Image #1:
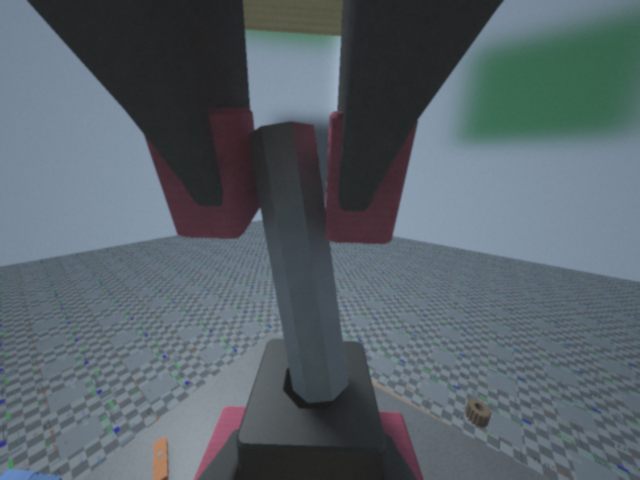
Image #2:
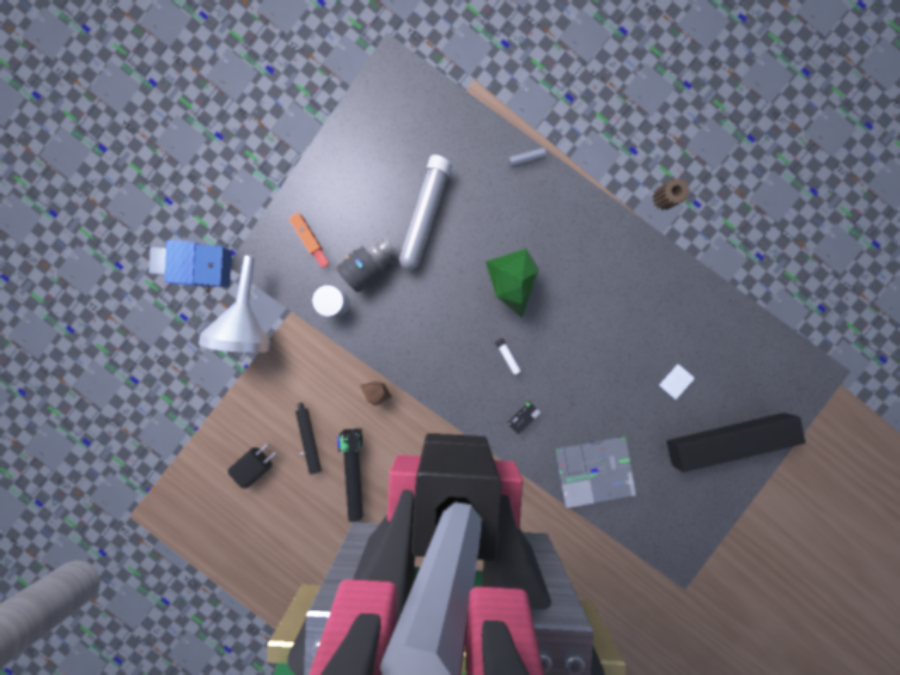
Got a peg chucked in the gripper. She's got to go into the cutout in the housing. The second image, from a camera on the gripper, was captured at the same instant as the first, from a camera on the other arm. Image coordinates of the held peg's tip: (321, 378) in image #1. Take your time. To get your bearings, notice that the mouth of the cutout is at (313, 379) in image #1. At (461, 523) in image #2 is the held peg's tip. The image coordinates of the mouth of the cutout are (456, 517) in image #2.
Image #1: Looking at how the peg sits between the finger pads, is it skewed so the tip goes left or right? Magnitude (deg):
right, 10 degrees
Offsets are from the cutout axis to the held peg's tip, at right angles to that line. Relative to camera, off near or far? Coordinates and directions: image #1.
Near
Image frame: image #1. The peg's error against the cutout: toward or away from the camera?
Toward
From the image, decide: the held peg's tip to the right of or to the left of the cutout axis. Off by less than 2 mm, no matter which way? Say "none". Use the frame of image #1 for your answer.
none
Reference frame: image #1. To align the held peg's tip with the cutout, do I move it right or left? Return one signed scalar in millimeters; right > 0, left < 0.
-1.3
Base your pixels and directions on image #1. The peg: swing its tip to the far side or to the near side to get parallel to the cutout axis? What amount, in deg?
far side, 6 degrees
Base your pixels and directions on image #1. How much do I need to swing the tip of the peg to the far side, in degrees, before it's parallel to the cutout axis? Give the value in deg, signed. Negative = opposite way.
6
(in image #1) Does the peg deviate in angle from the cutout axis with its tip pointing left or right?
right
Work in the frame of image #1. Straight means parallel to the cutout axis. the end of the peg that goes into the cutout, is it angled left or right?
right
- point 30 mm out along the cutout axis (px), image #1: (319, 210)
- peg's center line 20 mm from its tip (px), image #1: (303, 267)
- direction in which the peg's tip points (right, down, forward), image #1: [0.14, 0.98, 0.17]
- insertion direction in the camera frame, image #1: [-0.03, 0.96, 0.28]
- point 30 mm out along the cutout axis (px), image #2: (460, 640)
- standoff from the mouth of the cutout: 1.1 mm
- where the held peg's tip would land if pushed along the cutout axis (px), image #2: (461, 520)
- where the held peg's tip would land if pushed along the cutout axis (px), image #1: (320, 383)
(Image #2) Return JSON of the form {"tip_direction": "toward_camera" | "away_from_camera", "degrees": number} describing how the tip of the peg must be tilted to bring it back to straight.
{"tip_direction": "toward_camera", "degrees": 7}
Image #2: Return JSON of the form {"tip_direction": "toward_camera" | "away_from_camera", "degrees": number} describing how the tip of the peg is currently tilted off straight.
{"tip_direction": "away_from_camera", "degrees": 7}
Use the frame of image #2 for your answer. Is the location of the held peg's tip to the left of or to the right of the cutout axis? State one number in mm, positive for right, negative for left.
1.2
